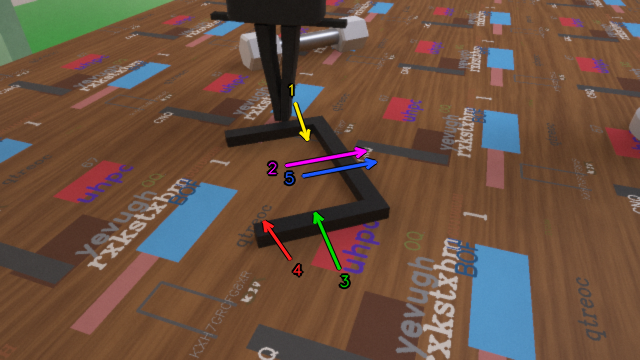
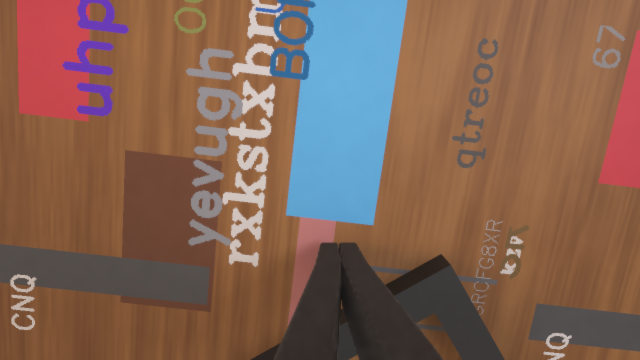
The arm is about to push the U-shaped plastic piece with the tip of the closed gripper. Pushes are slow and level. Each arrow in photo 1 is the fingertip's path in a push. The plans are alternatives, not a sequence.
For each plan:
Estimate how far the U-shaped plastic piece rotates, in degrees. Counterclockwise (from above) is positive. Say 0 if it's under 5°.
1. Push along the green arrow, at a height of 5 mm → 0
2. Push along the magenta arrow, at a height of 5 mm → -12
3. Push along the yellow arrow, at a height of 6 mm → 0
